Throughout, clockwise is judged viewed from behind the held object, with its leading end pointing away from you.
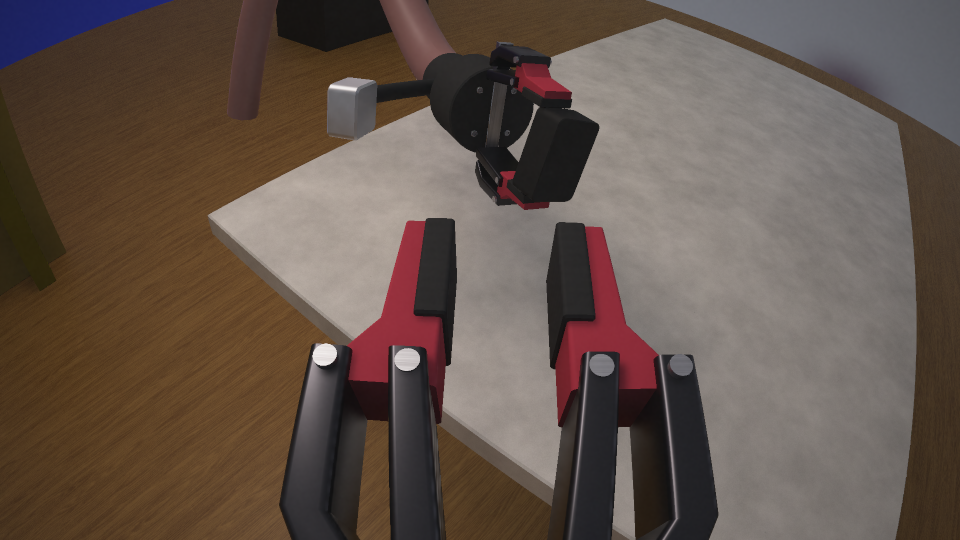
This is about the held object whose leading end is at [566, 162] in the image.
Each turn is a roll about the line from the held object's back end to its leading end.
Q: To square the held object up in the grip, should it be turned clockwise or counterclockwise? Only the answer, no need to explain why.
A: Clockwise
